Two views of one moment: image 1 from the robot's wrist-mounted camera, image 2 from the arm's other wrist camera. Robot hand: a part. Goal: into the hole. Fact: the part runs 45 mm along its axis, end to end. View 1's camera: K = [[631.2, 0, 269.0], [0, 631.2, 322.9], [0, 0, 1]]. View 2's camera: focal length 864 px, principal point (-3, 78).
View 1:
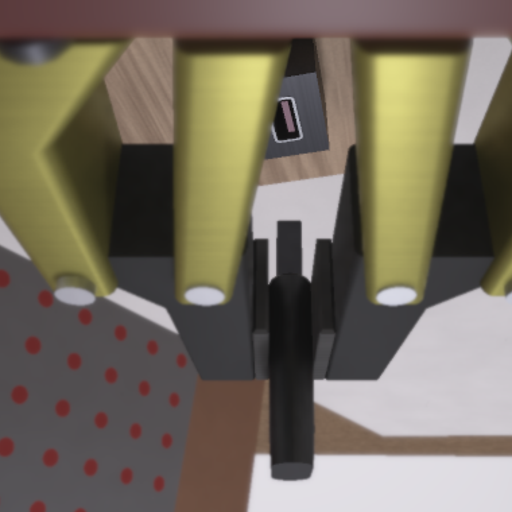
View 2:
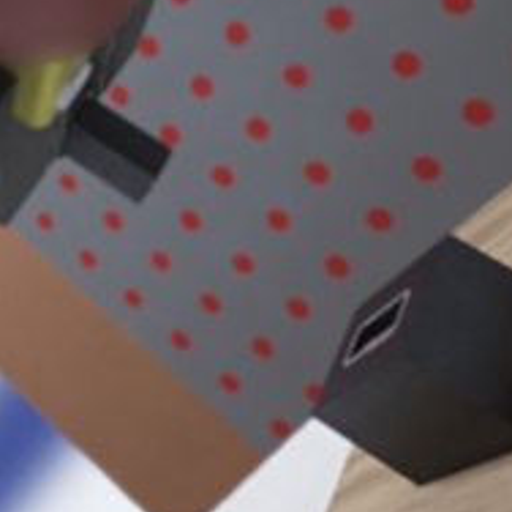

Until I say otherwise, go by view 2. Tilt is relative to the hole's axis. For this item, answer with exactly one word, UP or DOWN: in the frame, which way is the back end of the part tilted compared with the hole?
UP

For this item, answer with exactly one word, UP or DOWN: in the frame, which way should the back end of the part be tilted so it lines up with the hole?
DOWN

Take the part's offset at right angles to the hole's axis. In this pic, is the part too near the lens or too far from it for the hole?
Too near

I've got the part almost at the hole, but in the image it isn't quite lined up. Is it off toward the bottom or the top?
top
